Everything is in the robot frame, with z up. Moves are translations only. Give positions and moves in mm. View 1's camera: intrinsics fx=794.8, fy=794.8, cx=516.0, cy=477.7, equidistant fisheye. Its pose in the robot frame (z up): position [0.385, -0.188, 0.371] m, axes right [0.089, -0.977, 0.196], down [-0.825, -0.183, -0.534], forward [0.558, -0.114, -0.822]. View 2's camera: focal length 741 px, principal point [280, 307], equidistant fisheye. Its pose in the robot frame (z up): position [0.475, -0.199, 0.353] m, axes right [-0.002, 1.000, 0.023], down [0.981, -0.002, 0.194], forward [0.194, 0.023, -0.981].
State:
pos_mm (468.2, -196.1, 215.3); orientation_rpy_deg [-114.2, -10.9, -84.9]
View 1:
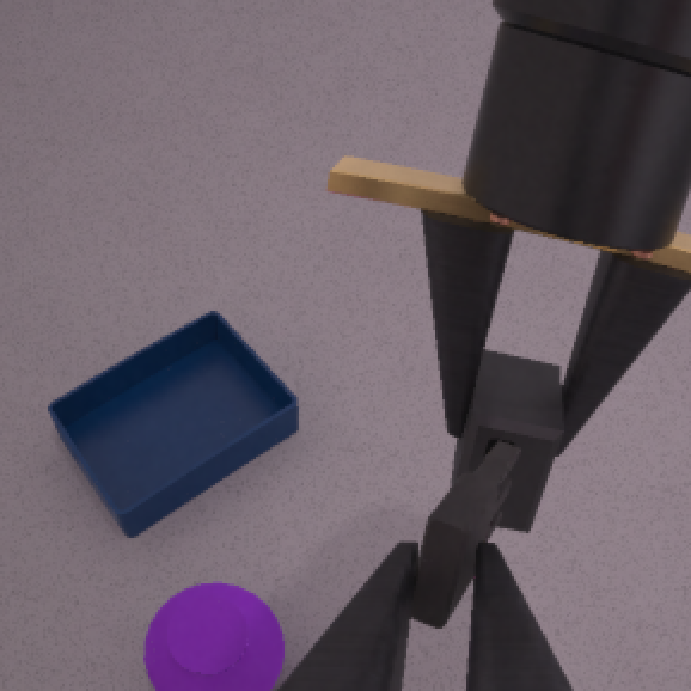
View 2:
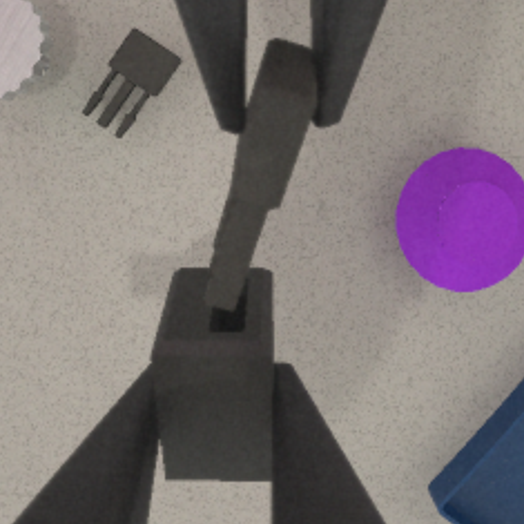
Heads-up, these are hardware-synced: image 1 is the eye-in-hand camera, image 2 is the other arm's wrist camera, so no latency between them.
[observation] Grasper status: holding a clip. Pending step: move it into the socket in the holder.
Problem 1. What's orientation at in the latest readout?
[-114.2, -10.9, -84.9]

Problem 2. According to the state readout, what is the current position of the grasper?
(468.2, -196.1, 215.3)
